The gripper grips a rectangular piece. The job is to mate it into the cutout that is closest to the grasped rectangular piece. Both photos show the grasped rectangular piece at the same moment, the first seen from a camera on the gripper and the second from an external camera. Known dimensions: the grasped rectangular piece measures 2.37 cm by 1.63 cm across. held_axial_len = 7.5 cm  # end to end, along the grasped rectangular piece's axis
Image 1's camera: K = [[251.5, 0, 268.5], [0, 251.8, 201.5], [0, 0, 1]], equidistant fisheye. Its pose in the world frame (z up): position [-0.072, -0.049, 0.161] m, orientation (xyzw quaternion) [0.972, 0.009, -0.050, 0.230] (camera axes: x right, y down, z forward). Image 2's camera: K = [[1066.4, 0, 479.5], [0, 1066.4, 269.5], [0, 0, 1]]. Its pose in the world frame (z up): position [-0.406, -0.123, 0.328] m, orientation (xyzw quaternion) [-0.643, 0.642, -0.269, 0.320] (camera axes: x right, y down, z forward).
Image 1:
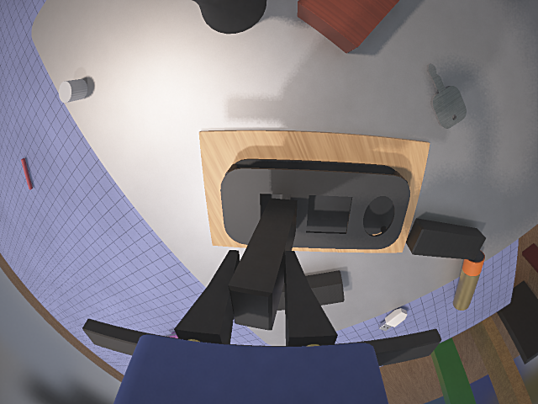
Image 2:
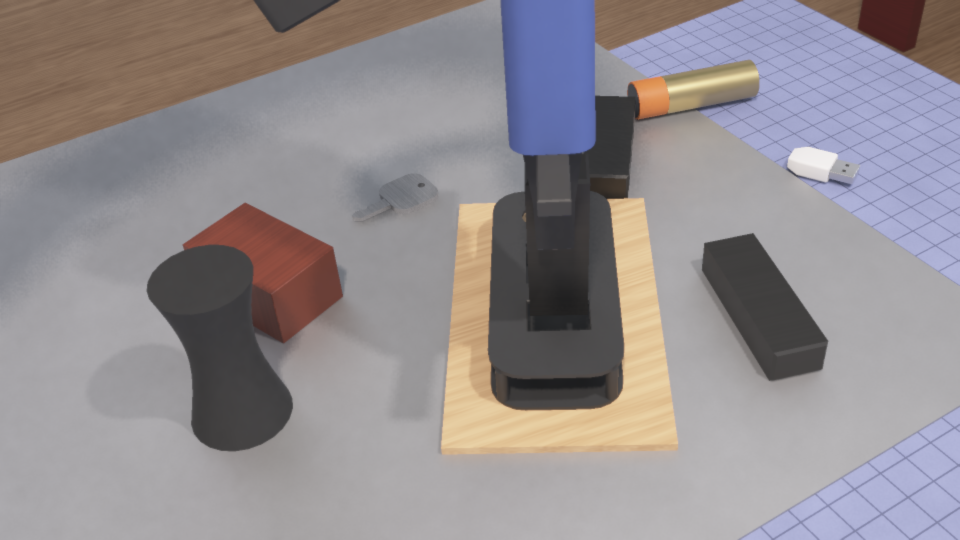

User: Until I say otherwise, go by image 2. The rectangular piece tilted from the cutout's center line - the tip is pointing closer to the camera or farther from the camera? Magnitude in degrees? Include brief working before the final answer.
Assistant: Tip at [558, 302]
30 mm back along its center line: [557, 252]
If it were straight, that would be at [557, 246]
The difference has a component of 5.5 px closer to the camera
At about 1.61 px/mm, that's 5.5 / 1.61 = 3.4 mm
Its back end leans asin(3.4 / 30) = 7° that way, so its tip points farther from the camera
Final answer: Farther, 7 degrees
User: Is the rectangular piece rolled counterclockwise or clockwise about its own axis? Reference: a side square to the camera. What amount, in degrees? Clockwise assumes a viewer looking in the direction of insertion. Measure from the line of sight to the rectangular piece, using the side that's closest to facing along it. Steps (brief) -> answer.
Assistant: Across its tip, its midline runs from [532, 302] to [584, 301]
Square to the camera, that would run from [532, 302] to [584, 302]
So it's rolled about 1° counterclockwise
Final answer: Counterclockwise, 1 degree
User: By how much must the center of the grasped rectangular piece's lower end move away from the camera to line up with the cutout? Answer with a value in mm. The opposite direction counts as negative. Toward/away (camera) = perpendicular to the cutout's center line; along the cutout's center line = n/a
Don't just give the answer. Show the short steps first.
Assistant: Image 2: tip at [558, 302], cutout at [558, 314]
Image 1: tip at [283, 215], cutout at [275, 213]
Let g be the gap along the axis, d the offset away from image 2's camera, and s the offset to the right in image 2
s ≈ 0.1 mm
In image 2 it looks 5.1 mm out along the axis: 0.73 g + 0.68 d = 5.1
In image 1 it looks 5.3 mm across the axis (right is positive): 0.99 d + 0.13 s = 5.3
Solving: g = 2.0 mm, d = 5.3 mm
Final answer: -5.3
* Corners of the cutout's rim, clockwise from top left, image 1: [260, 194], [290, 195], [289, 231], [261, 229]
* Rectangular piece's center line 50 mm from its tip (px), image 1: [265, 269]
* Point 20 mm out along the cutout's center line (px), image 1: [272, 230]
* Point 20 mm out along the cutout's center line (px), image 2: [557, 278]
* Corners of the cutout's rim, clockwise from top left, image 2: [527, 300], [588, 298], [590, 329], [527, 330]
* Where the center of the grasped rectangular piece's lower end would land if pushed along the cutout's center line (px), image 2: [558, 305]
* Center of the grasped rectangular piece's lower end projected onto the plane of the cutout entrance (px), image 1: [283, 213]
